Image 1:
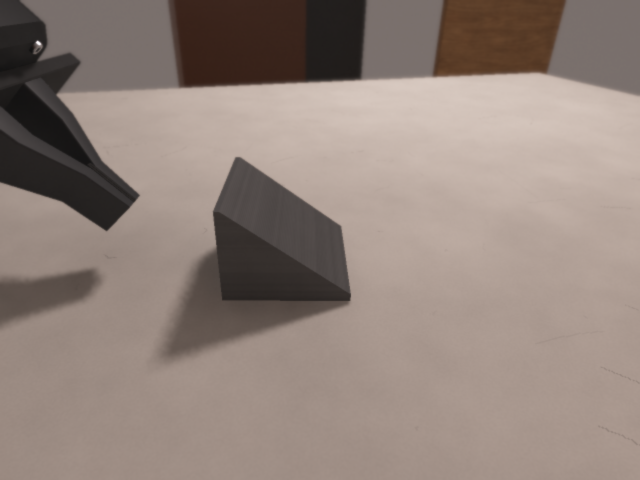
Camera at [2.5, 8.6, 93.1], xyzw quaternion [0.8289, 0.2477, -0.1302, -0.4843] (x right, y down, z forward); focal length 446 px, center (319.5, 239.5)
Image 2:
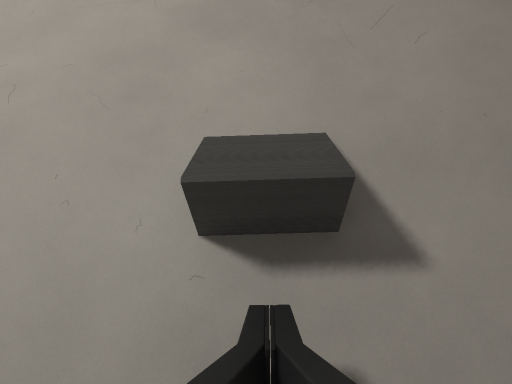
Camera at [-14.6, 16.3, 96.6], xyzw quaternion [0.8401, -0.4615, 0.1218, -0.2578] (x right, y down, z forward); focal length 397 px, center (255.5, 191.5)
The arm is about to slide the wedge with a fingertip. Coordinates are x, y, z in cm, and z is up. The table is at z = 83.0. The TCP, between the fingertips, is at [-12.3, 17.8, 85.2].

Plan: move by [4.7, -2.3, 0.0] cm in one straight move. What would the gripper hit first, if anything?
Nothing

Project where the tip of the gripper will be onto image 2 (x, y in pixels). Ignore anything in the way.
[410, 241]

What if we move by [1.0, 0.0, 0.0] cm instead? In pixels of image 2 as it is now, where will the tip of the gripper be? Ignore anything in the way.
[287, 301]
